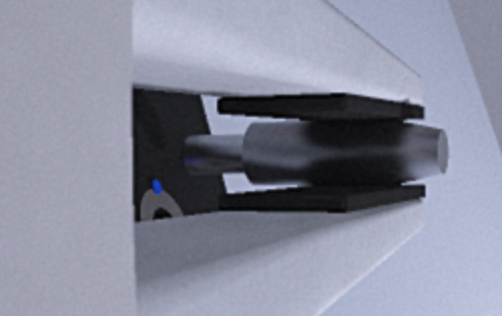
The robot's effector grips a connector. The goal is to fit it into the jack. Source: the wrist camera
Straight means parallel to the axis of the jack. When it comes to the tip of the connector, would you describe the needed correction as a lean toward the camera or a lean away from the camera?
Toward

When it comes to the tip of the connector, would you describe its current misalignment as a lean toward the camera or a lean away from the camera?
Away

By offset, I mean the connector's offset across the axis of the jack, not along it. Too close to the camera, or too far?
Too far.

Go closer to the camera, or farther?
Closer.

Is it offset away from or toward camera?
Away

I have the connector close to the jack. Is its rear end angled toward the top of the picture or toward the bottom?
Bottom

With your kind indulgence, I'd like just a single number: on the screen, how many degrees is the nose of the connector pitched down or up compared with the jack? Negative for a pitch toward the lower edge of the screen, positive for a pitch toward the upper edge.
+19°

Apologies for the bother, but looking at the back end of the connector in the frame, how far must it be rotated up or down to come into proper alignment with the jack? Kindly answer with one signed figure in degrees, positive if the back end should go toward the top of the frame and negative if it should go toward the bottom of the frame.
+19°

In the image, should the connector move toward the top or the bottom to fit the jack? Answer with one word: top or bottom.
bottom

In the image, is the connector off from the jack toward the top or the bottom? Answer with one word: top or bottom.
top

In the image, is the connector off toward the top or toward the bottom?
Top
